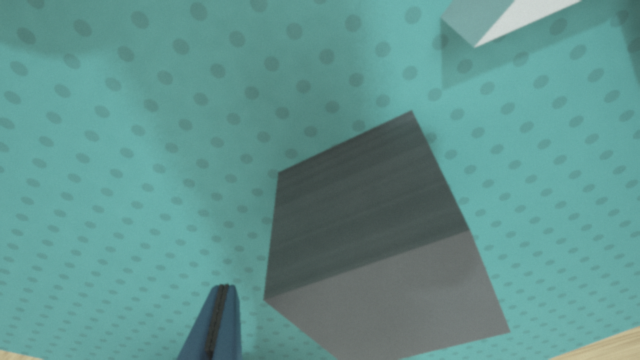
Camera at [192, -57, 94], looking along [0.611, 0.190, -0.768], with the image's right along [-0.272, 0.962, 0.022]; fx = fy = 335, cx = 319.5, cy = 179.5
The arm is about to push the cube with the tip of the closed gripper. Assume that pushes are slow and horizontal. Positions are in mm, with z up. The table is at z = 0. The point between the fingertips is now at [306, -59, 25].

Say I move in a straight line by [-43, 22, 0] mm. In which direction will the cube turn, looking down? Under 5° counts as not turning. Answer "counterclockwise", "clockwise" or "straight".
clockwise

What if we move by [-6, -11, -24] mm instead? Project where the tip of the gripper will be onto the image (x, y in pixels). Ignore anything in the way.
[210, 226]

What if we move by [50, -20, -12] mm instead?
[178, 320]

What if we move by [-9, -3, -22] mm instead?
[232, 228]
